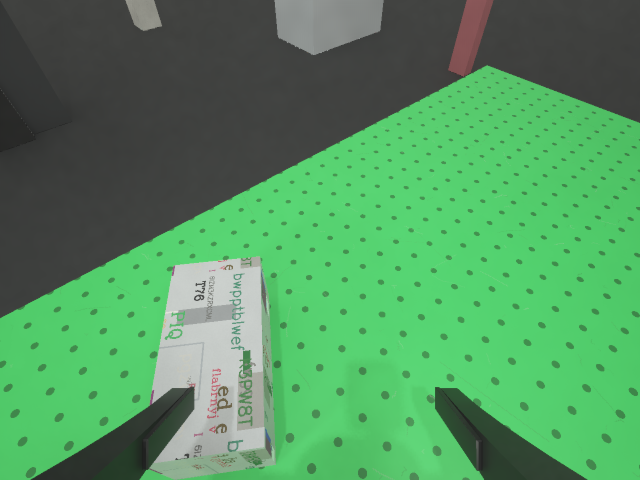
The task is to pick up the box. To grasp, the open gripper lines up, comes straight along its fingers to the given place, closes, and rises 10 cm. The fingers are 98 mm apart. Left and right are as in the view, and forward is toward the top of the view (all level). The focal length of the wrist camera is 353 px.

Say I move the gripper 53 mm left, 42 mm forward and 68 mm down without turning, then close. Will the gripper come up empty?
No
